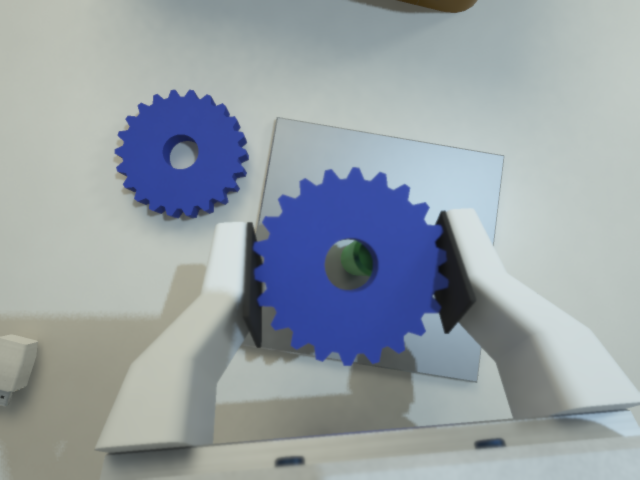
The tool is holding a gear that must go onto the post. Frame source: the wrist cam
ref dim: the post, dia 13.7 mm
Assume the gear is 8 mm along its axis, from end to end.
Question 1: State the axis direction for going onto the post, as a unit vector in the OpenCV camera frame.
[-0.03, 0.09, 1.00]
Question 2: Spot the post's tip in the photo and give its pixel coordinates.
x=376, y=253
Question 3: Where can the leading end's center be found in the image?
x=348, y=264
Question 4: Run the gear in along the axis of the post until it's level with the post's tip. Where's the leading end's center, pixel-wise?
x=347, y=264
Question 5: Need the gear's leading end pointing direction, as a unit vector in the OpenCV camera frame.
[-0.04, 0.06, 1.00]
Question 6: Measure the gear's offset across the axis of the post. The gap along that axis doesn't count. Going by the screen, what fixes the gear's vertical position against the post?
Bring it higher
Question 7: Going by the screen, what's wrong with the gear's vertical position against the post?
It's low
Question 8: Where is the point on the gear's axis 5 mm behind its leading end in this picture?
x=350, y=264
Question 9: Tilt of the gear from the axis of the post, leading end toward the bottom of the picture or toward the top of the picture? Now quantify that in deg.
Up, 1.6 degrees
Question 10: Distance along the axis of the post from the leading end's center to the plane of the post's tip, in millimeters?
Hard to tell from nearly end-on: probably 0 to 8 mm. A side view would settle it.
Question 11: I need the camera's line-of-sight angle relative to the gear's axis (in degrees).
6.7 degrees
